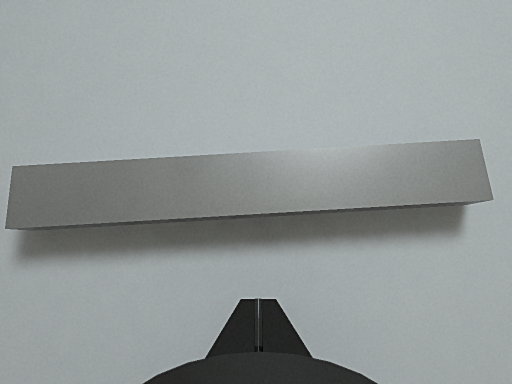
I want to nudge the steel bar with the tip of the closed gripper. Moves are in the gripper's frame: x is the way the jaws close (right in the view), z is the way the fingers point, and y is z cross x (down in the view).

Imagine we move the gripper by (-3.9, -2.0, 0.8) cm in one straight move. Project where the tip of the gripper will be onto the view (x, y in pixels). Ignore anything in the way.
(168, 253)

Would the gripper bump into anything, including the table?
No

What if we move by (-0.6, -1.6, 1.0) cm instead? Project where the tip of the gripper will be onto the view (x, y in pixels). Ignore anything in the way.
(244, 258)

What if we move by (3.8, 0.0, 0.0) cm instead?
(348, 303)
